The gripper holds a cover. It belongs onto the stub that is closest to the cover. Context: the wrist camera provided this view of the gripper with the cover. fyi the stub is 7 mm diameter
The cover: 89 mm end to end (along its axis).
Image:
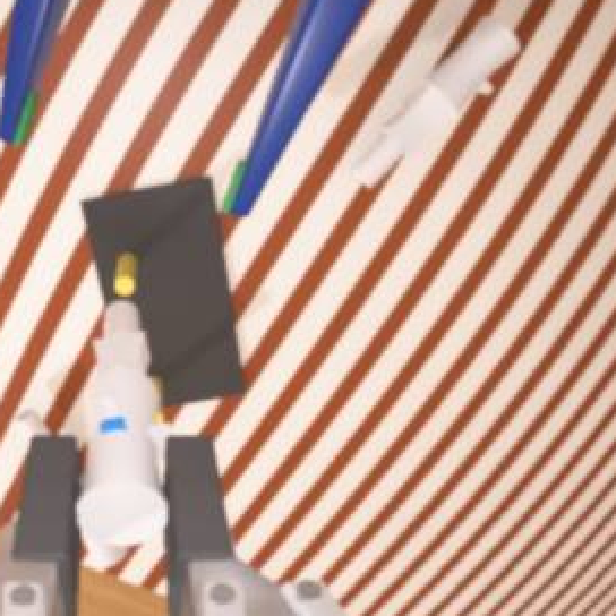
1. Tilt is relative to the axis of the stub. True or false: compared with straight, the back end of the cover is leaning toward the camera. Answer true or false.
false
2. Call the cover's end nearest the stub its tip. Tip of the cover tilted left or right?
Left
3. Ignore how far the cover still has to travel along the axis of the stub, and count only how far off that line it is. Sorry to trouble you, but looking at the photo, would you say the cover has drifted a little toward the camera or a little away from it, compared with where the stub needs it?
away
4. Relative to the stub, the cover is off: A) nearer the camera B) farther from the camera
B
